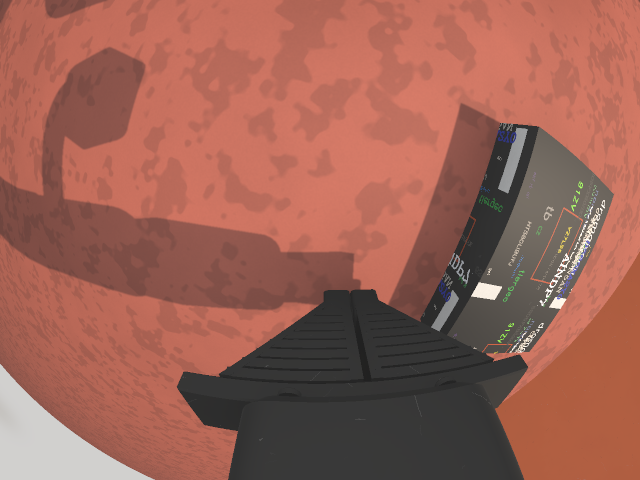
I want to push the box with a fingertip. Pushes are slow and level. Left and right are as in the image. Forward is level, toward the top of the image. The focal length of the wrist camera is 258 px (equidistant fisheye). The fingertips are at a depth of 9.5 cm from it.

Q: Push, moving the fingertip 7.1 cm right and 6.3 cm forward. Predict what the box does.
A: It slides, and turns clockwise by about 30° (seen from above).

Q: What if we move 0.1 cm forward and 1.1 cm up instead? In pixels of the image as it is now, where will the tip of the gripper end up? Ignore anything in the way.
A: (352, 319)
